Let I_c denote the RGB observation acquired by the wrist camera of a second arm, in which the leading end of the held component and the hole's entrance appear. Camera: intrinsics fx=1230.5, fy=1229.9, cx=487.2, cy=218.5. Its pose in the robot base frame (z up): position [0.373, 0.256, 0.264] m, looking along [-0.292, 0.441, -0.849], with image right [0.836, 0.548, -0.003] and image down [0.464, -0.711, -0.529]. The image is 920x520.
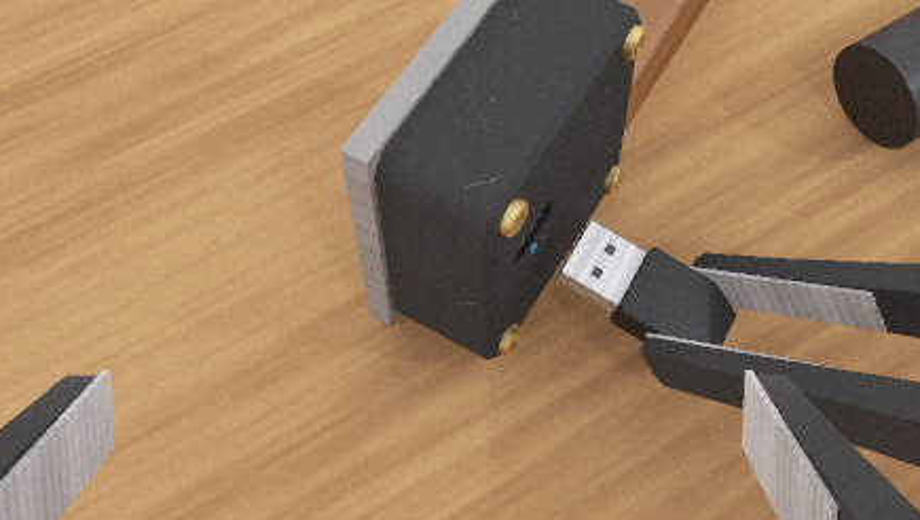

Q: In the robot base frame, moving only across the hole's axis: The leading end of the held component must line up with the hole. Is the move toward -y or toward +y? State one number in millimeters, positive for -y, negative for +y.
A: 5.0
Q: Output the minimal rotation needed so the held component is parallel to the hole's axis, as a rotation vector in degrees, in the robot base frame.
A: [1, -14, -3]
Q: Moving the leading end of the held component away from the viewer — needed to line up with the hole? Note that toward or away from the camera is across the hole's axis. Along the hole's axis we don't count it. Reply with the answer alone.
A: No
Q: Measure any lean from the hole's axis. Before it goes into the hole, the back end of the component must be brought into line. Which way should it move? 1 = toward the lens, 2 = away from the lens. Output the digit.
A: 1
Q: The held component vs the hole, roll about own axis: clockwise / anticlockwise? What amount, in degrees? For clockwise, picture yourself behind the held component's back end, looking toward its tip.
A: Anticlockwise, 2°
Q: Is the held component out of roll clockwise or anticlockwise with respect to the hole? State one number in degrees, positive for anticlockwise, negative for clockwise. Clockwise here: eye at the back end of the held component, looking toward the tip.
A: 2
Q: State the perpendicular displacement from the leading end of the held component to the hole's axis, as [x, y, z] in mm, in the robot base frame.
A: [0.2, -5.0, 8.2]
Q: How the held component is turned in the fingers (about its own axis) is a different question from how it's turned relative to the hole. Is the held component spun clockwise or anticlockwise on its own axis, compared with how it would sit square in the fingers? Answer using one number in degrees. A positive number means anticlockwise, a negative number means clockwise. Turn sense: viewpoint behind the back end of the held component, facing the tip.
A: 3
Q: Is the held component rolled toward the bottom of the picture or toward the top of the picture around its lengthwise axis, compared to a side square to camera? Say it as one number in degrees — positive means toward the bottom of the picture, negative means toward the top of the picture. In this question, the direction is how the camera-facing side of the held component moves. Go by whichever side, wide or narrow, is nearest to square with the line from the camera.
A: -26
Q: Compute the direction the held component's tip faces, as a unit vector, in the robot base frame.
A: [-0.97, -0.09, 0.24]
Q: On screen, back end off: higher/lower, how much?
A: Lower, 4°
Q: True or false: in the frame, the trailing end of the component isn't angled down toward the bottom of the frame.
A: False
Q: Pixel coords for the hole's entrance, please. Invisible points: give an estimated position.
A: [533, 232]
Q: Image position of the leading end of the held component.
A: [573, 249]
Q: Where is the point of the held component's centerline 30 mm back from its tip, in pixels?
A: [717, 335]
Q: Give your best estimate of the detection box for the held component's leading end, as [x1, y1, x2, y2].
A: [554, 218, 591, 279]
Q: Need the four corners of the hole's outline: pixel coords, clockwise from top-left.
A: [551, 198], [550, 213], [514, 266], [515, 251]
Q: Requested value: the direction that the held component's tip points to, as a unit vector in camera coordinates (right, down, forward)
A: [-0.86, -0.51, 0.04]
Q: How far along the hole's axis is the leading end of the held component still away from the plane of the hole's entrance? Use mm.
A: 5.7 mm
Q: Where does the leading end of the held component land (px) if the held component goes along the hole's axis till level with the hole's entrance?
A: [545, 235]
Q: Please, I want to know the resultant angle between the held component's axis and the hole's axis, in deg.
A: 14°
